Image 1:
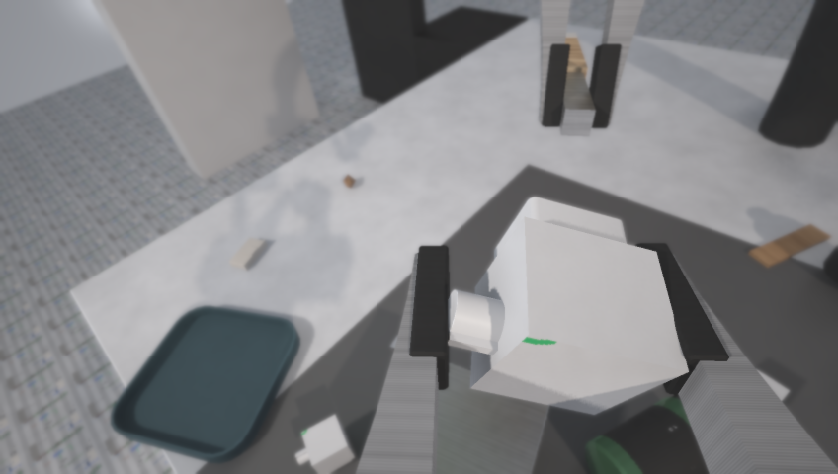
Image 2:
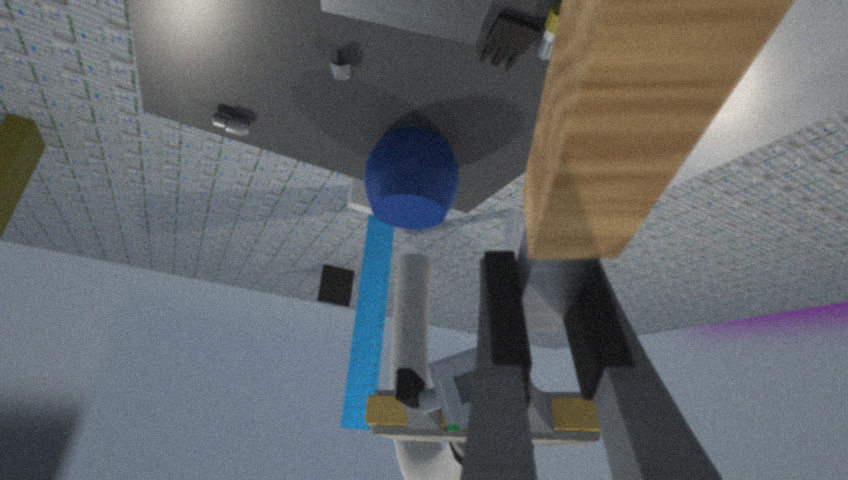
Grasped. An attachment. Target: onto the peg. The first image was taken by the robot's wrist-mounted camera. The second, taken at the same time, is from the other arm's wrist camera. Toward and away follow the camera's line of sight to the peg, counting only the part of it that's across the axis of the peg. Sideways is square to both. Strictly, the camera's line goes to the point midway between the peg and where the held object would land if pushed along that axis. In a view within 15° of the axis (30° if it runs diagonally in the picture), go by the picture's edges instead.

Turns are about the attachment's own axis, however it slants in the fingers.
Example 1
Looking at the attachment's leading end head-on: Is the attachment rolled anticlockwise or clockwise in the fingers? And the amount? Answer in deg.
18° anticlockwise
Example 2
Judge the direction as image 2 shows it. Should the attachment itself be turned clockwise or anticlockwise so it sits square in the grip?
Clockwise
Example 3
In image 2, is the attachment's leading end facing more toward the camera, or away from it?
Toward
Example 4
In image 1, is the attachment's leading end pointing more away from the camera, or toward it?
Away
